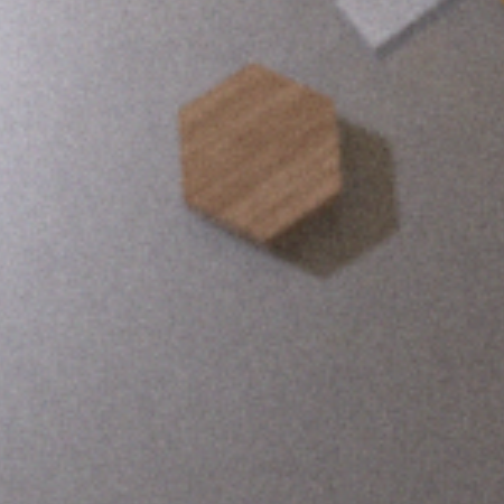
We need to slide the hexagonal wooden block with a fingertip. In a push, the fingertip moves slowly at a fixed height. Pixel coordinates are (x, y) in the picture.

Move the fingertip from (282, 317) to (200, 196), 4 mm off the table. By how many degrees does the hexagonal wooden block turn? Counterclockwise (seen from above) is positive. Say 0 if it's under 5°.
-44
